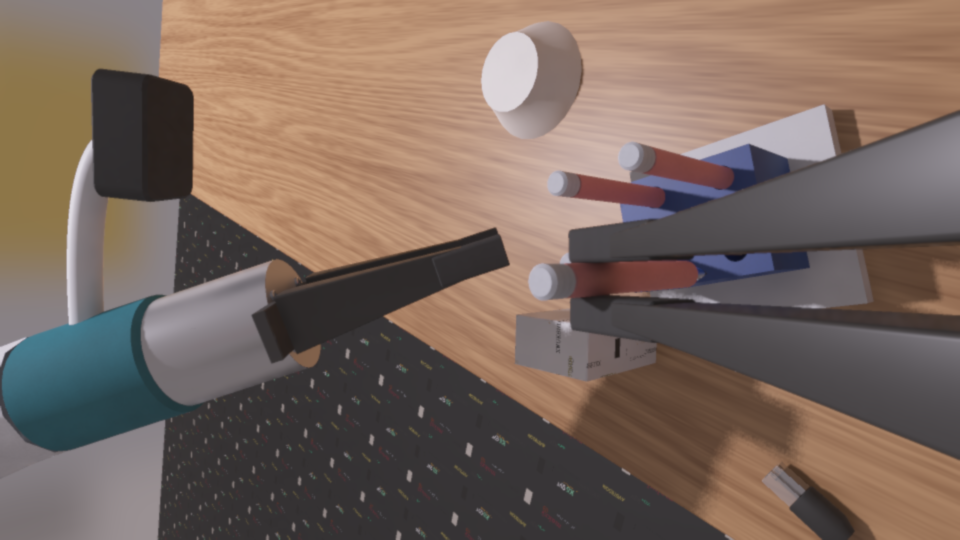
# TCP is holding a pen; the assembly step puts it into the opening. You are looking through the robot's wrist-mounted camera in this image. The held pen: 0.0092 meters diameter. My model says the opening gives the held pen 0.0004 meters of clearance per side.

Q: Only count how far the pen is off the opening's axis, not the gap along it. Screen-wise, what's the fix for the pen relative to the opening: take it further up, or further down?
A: Take it further up on the screen.
